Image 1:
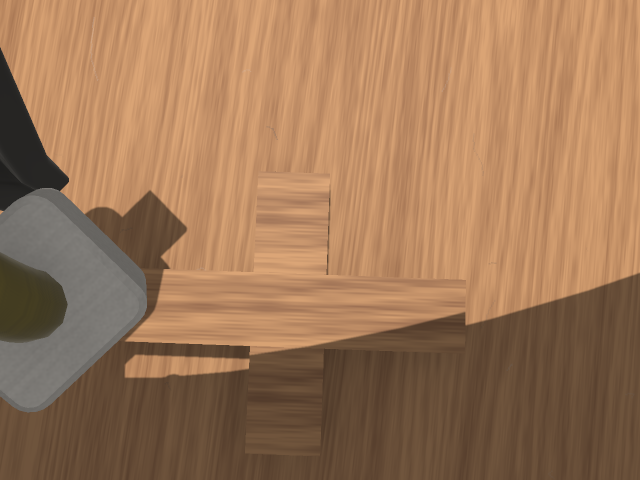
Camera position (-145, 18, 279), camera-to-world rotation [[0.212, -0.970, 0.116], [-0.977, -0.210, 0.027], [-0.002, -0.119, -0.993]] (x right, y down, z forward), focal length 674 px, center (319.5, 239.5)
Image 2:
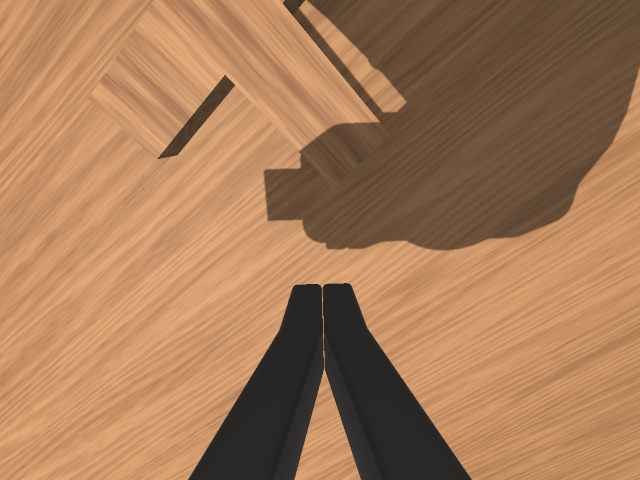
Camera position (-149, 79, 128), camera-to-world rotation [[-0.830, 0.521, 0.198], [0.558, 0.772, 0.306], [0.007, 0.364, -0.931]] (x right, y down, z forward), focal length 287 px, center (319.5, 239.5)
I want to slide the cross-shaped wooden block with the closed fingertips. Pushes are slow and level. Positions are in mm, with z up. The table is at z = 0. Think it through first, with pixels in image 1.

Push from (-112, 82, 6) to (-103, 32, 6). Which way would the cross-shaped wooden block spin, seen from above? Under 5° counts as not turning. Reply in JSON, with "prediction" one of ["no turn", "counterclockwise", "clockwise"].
Center of mass: (289, 310)
Path: (184, 206) to (308, 211)
Looking along the push, its line passes 41 mm left of the center of mass.
Pushing on the left turns it clockwise.
Answer: {"prediction": "clockwise"}
